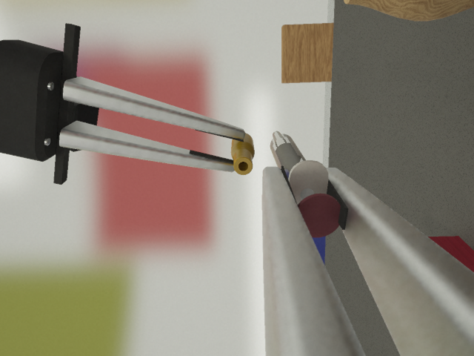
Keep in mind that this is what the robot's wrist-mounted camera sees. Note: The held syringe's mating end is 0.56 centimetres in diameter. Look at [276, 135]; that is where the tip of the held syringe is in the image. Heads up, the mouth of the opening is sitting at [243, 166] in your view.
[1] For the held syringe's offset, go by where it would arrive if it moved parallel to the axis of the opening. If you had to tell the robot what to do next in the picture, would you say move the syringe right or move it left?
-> I'd say move it left.

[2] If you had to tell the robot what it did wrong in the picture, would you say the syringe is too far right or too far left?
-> I'd say it's too far right.

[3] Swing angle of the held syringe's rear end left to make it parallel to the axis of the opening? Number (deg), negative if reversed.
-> +2

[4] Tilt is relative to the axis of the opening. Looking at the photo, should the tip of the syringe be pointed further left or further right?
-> It should be pointed further right.

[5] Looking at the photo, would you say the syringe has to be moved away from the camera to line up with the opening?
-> Yes

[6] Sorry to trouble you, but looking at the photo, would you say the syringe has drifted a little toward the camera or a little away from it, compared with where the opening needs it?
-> toward

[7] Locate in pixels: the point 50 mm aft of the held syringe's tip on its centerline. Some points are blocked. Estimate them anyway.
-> [293, 168]

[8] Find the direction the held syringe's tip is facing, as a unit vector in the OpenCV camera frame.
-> [-0.03, -0.39, 0.92]

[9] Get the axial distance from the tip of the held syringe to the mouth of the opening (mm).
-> 19 mm

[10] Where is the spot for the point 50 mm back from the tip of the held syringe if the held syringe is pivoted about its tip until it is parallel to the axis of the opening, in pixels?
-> [289, 166]

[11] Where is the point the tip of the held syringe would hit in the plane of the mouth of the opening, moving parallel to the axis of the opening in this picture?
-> [273, 126]

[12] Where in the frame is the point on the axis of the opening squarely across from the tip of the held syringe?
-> [243, 177]

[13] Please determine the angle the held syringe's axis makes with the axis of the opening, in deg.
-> 2°
